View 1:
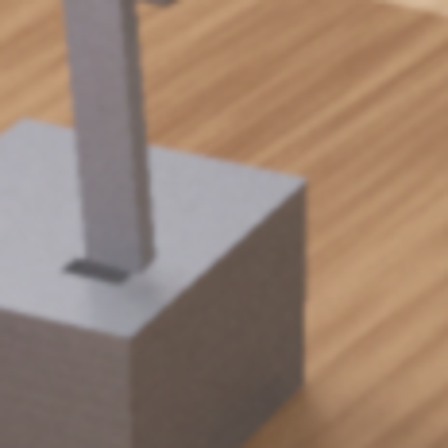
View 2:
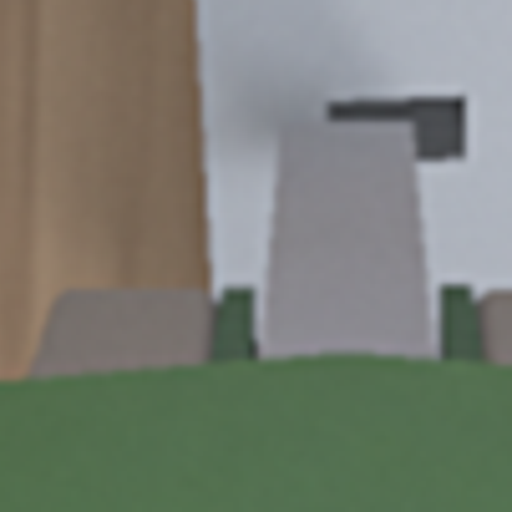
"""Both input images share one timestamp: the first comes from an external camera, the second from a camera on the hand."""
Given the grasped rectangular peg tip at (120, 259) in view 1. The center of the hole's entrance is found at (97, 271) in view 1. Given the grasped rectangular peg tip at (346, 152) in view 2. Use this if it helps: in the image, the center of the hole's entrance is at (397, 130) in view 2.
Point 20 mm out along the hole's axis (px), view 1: (95, 153)
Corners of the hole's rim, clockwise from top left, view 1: (58, 271), (75, 257), (136, 271), (119, 285)
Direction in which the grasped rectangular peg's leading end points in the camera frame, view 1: [0.03, 0.79, 0.61]
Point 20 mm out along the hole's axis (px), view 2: (413, 253)
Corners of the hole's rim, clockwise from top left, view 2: (326, 101), (466, 94), (467, 159), (328, 166)
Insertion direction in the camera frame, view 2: [-0.03, -0.36, 0.93]
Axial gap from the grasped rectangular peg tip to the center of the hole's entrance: 2.9 mm
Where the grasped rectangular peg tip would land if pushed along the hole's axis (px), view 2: (345, 136)
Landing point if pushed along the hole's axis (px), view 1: (121, 275)

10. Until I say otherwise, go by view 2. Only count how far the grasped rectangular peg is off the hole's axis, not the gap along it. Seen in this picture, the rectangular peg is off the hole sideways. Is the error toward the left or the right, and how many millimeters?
Toward the left, 4.0 mm

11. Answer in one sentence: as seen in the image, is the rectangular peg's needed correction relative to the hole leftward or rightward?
Its needed correction is rightward.

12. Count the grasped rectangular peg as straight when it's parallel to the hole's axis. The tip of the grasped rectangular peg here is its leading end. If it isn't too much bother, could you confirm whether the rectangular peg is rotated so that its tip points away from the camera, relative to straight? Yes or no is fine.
Yes

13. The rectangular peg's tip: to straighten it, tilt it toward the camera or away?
Toward, by 10.5°.
